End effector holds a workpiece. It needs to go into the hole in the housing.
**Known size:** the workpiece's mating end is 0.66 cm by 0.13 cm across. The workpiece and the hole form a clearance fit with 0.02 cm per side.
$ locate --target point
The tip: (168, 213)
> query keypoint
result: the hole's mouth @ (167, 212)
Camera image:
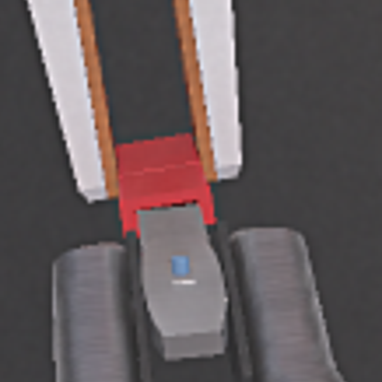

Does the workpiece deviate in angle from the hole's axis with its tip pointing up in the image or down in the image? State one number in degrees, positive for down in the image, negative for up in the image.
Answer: -3
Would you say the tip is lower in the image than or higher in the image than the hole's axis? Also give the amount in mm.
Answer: higher, 1 mm
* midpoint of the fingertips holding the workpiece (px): (178, 263)
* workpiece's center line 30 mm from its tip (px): (186, 306)
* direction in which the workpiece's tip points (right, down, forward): [-0.08, -0.22, 0.97]
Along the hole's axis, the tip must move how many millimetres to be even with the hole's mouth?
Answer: Can't tell exactly from nearly end-on: roughly 0 to 8 mm. A look from the side would help.
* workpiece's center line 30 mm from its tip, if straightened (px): (184, 290)
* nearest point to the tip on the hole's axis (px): (169, 224)
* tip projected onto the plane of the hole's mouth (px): (166, 201)
